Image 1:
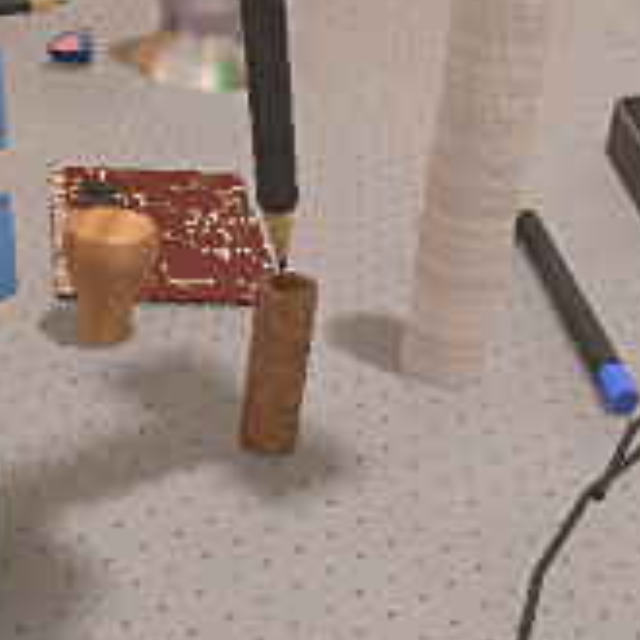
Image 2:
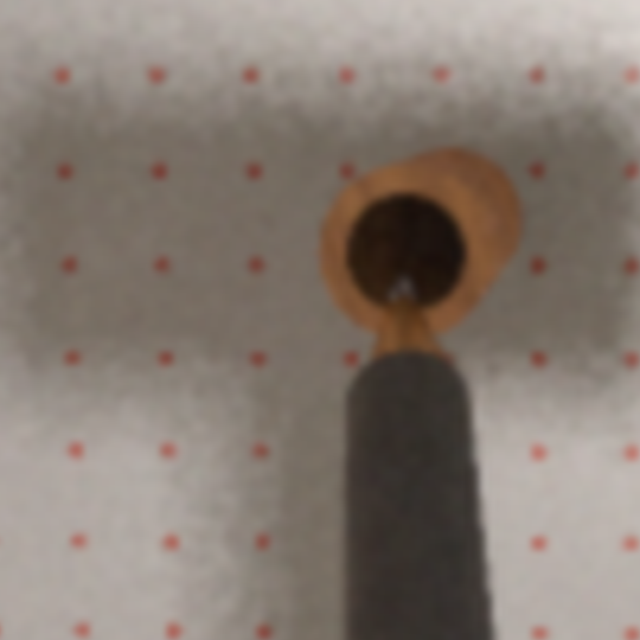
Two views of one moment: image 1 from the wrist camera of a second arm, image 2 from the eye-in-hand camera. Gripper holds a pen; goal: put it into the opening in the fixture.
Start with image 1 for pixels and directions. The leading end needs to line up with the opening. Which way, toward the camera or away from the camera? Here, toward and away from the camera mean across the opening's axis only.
away
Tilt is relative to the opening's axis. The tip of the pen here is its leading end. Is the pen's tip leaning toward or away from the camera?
It's leaning away from the camera.
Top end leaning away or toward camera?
toward
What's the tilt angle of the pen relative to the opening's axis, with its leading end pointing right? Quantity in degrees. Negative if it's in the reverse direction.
8
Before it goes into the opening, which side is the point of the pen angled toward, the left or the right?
It's angled toward the right.
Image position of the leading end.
(282, 274)
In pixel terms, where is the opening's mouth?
(288, 284)
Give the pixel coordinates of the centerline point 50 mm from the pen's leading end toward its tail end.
(269, 88)
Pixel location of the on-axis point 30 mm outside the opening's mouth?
(304, 158)
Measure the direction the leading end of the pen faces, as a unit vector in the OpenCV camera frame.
[0.09, 0.79, 0.61]
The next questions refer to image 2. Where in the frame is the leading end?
(402, 283)
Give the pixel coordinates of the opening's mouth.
(405, 253)
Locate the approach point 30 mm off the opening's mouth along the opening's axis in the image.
(357, 289)
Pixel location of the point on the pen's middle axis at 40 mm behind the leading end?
(415, 548)
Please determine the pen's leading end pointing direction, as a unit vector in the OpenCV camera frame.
[-0.08, -0.47, 0.88]
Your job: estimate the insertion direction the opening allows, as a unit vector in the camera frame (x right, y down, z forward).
[0.04, -0.16, 0.99]
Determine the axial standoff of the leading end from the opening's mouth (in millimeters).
3 mm
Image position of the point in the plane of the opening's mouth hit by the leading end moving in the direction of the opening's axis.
(406, 279)
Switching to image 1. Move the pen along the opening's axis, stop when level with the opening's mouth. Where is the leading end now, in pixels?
(281, 286)
